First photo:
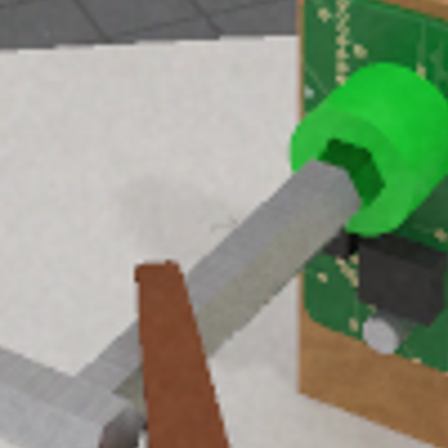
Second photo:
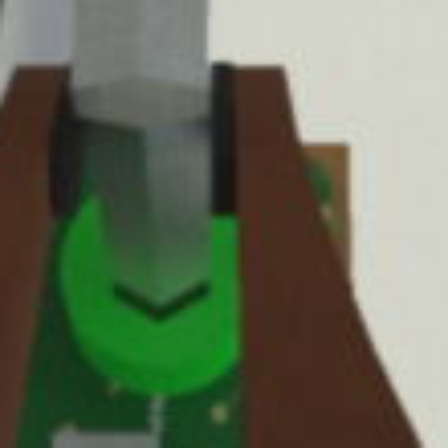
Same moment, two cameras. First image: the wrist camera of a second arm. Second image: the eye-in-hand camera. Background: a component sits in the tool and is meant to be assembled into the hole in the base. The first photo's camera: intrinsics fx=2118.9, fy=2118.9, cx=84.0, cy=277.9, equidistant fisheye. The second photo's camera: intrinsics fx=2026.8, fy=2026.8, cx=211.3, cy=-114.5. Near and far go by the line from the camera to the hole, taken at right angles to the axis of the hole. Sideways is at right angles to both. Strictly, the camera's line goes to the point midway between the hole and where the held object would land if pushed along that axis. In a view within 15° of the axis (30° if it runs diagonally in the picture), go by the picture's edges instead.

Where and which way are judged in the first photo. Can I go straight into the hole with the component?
Yes. It's lined up and straight, so guide it straight in.
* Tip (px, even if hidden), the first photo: [330, 190]
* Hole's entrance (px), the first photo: [349, 173]
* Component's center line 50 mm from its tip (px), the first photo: [88, 421]
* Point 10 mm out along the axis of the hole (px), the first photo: [308, 213]
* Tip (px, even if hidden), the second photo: [160, 252]
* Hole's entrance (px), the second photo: [159, 266]
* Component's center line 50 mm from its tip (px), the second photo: [143, 38]
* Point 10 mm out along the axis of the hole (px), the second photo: [156, 234]
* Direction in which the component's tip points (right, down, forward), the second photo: [0.00, 0.44, 0.90]
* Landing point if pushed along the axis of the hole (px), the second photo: [161, 266]
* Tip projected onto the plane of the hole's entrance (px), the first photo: [349, 172]
